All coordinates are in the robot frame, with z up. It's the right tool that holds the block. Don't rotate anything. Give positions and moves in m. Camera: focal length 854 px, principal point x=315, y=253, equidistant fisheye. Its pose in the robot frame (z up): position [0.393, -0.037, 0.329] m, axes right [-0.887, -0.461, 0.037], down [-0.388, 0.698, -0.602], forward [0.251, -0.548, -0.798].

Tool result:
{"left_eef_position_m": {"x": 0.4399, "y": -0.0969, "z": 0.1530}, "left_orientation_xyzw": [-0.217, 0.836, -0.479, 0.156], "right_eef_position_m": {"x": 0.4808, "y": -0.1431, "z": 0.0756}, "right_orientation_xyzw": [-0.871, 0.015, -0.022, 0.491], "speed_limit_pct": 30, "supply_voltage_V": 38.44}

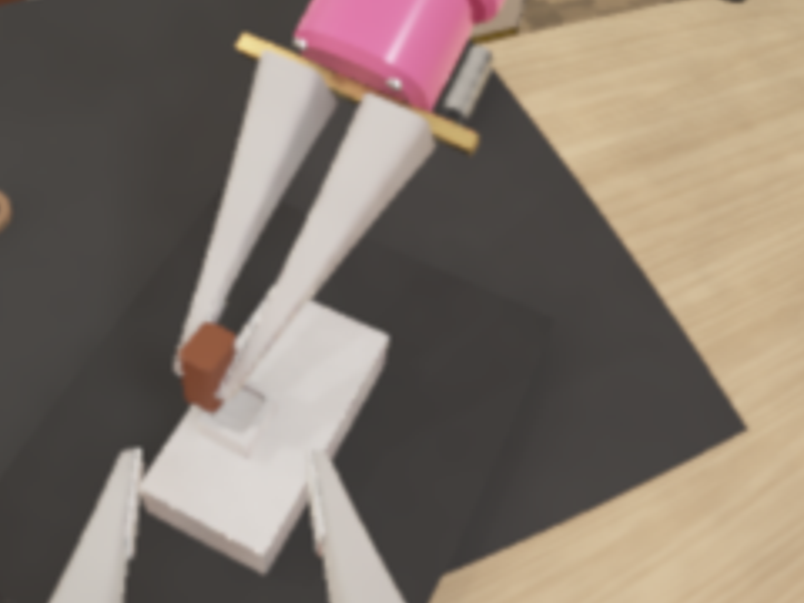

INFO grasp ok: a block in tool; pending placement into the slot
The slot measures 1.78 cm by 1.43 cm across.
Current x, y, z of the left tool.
{"x": 0.4399, "y": -0.0969, "z": 0.1530}
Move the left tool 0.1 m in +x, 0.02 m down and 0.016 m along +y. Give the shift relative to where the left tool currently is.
{"x": 0.1000, "y": 0.0160, "z": -0.0200}
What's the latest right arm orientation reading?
[-0.871, 0.015, -0.022, 0.491]
